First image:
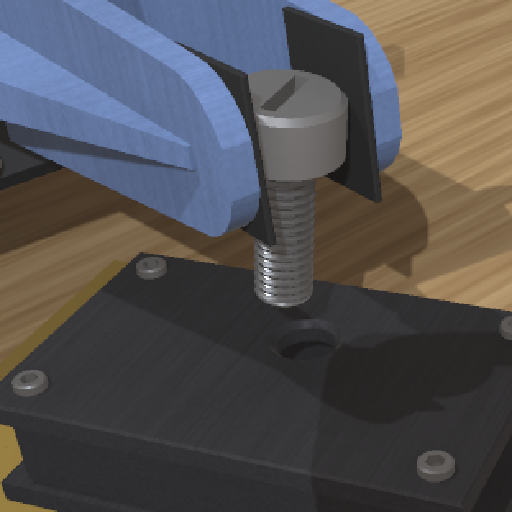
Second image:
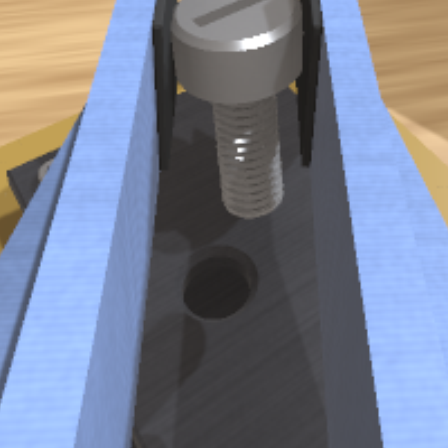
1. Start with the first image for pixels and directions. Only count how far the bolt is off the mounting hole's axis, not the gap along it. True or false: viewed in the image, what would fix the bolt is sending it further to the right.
True
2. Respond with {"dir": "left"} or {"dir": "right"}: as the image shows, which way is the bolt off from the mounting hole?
{"dir": "left"}
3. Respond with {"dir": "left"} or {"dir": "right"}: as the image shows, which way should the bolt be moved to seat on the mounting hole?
{"dir": "right"}
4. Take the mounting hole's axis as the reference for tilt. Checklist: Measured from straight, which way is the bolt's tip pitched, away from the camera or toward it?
The tip is pitched 3.2° away from the camera.
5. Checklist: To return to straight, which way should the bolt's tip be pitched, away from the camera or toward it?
The tip should be pitched 3.2° toward the camera.
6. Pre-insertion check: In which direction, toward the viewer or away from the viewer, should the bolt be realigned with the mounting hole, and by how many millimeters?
Away from the viewer, 5.6 mm
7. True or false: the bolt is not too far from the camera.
True
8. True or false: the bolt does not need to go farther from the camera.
False
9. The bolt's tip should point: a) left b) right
b
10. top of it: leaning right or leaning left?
right
